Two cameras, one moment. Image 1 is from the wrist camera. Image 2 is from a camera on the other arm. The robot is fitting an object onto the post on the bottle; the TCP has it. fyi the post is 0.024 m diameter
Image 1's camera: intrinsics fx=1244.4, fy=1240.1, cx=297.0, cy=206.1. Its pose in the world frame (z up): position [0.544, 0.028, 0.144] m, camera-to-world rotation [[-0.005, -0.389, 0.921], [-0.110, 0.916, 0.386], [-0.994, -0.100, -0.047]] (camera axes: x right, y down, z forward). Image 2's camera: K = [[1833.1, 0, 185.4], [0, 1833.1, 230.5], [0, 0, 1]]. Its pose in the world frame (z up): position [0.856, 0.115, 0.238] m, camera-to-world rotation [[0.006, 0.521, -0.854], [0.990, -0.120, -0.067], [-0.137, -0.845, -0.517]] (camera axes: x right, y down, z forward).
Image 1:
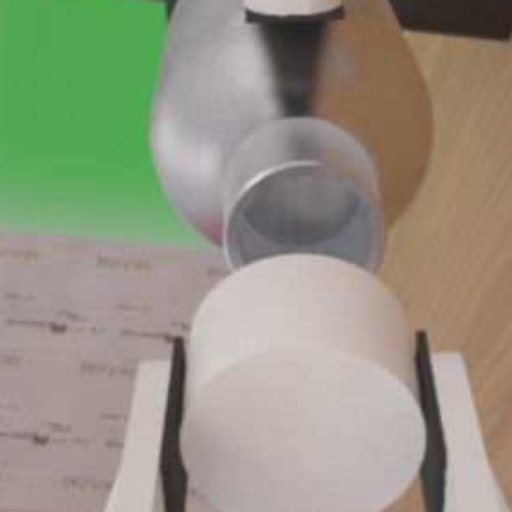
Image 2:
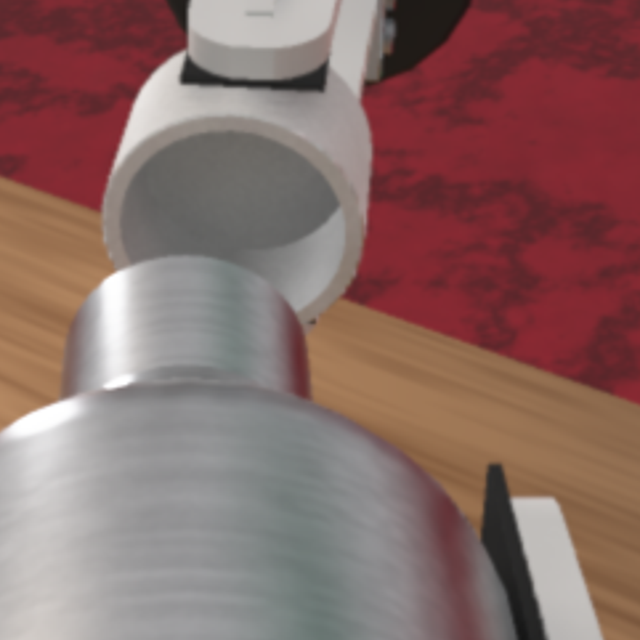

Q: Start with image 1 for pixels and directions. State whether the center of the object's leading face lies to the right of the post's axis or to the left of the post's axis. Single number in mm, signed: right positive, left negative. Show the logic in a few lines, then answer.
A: Leading end at (300, 345), post at (305, 238)
Gap along the axis ≈ 22.3 mm
Pushed straight on, it lands at (292, 270)
Its miss has a component of 16.1 px left
Scale that way ≈ 6.86 px/mm
Offset = 16.1 / 6.86 = 2.3 mm
So: -2.3
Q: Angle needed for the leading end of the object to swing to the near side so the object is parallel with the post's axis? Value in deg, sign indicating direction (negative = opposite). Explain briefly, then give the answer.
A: If it were straight, the object would be seen about 30° from end-on
It's seen about 37° from end-on
Its rear end leans 37 - 30 = 7° to the far side, so its leading end points to the near side
So: -7
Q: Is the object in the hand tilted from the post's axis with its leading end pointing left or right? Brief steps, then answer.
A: Leading end at (300, 345)
10 mm back along its center line: (301, 394)
If it were straight, that would be at (304, 385)
The difference has a component of 3.5 px left
At about 8.13 px/mm, that's 3.5 / 8.13 = 0.4 mm
Its rear end leans asin(0.4 / 10) = 2° that way, so its leading end points right
So: Right
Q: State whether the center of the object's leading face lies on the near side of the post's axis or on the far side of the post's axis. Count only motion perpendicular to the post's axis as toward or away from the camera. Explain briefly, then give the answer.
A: Image 1: leading end at (300, 345), post at (305, 238)
Image 2: leading end at (231, 231), post at (185, 359)
Let g be the gap along the axis, d the offset away from image 1's camera, and s the offset to the right in image 1
s ≈ -2.3 mm
In image 1 it looks 13.7 mm out along the axis: 0.42 g + 0.91 d + 0.01 s = 13.7
In image 2 it looks 13.8 mm out along the axis: 0.55 g - 0.06 d - 0.84 s = 13.8
Solving: g = 22.1 mm, d = 4.9 mm
So: Far side
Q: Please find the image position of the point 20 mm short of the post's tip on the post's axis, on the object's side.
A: (313, 302)
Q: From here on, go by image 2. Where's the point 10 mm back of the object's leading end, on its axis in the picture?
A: (241, 186)
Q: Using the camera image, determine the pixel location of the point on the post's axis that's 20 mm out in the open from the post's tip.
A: (185, 257)
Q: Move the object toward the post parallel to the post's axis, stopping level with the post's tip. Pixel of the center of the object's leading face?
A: (236, 341)
